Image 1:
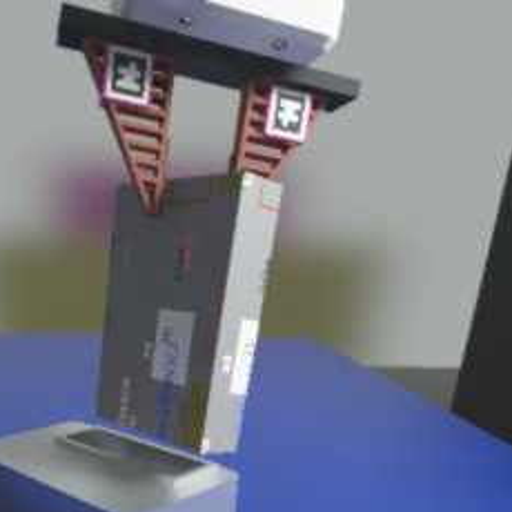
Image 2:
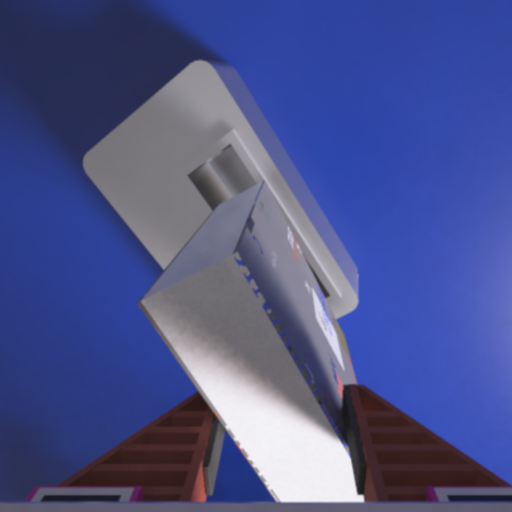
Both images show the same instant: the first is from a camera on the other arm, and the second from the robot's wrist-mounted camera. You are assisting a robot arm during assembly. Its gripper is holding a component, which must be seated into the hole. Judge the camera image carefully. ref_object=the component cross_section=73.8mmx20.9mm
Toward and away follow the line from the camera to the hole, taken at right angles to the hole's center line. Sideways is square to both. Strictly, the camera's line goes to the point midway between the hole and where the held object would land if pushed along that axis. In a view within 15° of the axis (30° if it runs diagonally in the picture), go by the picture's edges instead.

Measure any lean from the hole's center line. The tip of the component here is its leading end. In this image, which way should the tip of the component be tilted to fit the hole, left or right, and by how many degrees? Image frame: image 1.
Right, 6 degrees
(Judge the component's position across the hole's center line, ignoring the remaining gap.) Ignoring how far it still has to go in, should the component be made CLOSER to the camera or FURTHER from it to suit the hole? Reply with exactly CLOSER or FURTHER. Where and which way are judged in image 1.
FURTHER
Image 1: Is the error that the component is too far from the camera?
No
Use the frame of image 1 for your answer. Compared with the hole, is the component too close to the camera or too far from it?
Too close
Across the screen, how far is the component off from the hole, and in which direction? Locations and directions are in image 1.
13 mm to the right
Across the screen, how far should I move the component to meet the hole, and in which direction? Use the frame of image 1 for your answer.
13 mm to the left
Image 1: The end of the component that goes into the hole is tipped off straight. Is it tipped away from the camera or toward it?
toward
